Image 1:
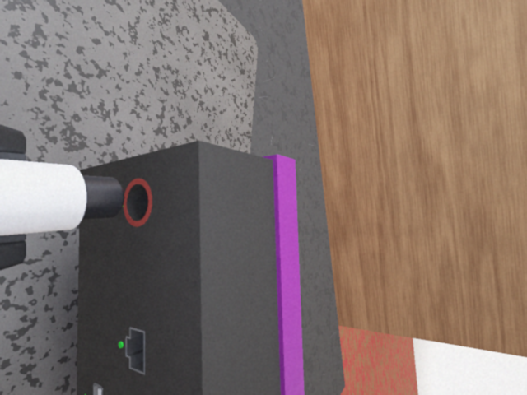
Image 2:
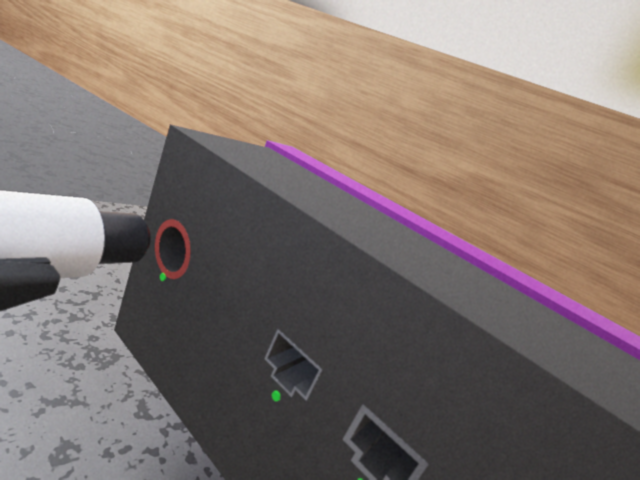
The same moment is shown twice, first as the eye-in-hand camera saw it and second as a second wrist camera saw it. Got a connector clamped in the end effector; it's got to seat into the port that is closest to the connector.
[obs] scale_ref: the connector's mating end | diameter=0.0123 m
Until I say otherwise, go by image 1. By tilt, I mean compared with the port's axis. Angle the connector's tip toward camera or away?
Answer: toward

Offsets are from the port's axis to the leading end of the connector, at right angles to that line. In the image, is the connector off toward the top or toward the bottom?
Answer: Top

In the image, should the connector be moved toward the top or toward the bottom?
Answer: Bottom

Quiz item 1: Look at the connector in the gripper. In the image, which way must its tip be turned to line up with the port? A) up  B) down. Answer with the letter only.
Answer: B

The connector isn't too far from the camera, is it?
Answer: No, it isn't.

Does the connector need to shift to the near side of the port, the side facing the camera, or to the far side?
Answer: far
